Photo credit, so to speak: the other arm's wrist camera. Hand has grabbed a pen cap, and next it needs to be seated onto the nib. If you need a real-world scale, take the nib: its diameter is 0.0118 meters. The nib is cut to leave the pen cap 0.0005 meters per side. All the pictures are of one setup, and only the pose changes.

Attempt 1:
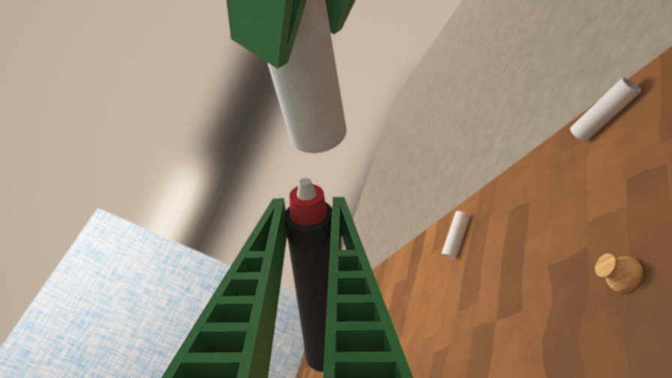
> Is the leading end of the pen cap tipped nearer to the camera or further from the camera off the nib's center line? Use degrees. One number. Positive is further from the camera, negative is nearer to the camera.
11

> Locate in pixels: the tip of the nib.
(305, 181)

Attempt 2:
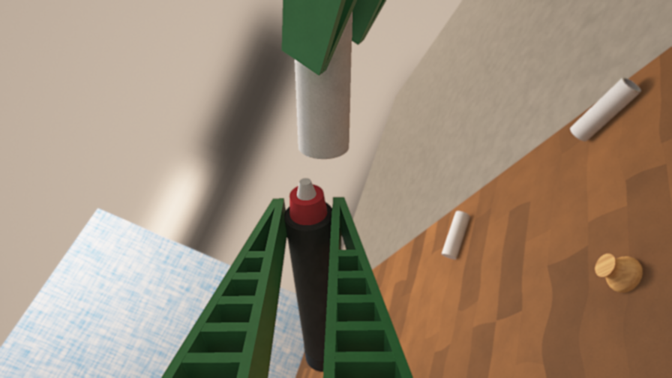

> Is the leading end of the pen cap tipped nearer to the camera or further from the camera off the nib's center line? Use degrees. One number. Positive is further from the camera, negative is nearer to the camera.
-5

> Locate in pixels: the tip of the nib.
(305, 181)

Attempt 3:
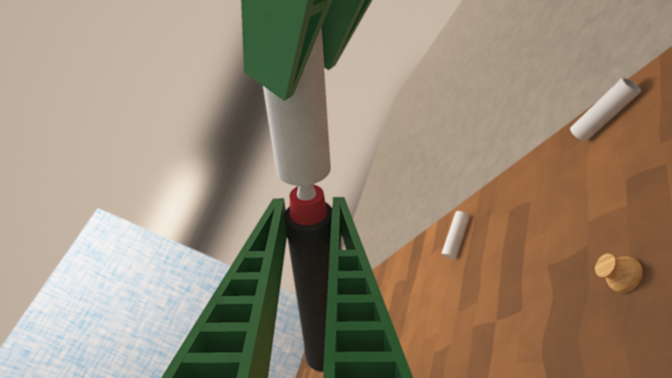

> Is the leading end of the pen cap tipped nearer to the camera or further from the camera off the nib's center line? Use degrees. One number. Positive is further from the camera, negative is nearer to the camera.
0

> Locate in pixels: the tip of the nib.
(305, 181)

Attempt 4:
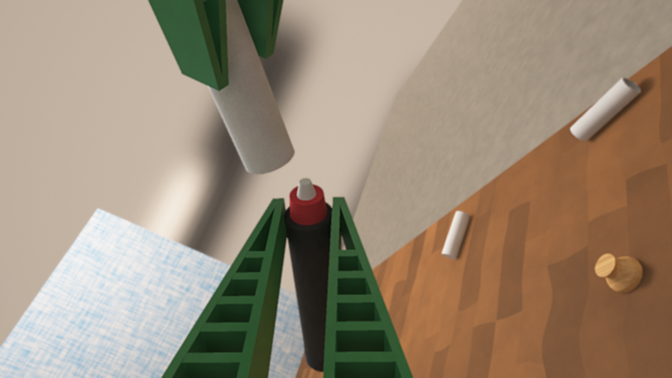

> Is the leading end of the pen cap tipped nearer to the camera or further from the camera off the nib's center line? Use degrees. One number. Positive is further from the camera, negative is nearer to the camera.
-6

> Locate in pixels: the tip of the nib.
(305, 181)

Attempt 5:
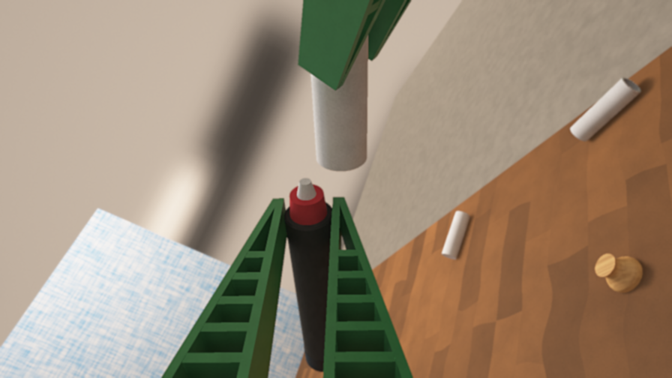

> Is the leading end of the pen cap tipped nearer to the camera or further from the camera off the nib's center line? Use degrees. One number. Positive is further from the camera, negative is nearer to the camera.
-2

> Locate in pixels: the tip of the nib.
(305, 181)

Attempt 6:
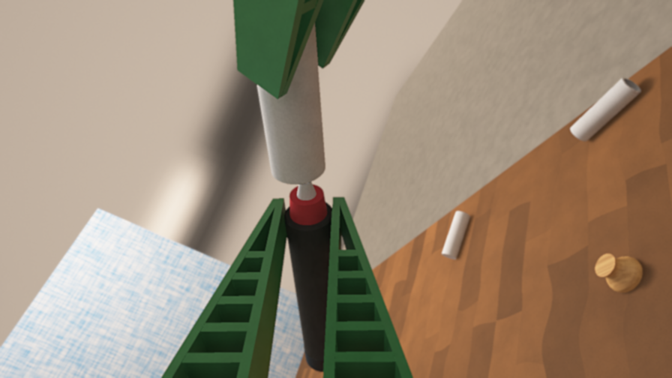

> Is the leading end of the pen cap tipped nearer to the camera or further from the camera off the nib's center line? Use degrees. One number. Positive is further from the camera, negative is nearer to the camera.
0

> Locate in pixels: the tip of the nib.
(305, 181)

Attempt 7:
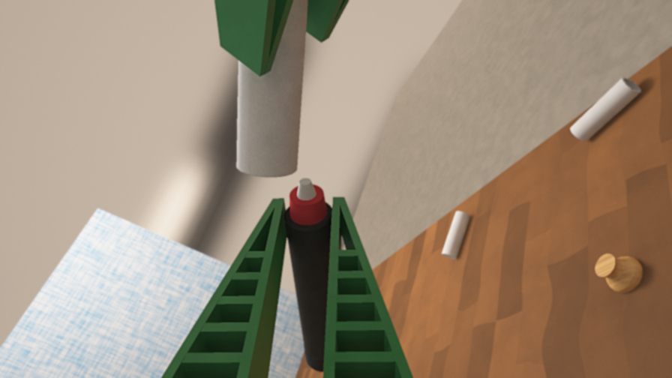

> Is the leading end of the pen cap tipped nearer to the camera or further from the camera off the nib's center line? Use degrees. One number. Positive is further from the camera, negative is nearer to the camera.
-17

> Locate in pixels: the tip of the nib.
(305, 181)

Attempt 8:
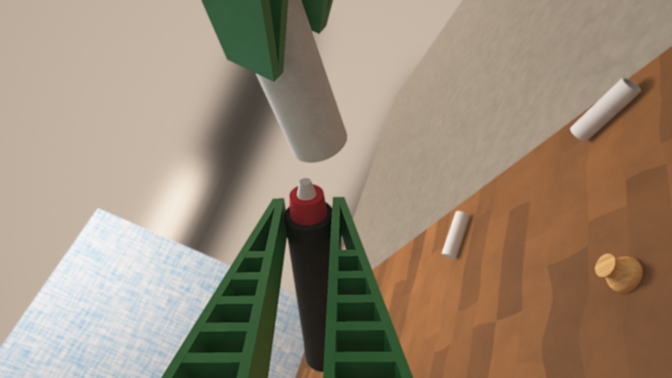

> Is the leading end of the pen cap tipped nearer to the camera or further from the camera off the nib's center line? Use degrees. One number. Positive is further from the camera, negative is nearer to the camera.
6

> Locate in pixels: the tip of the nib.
(305, 181)
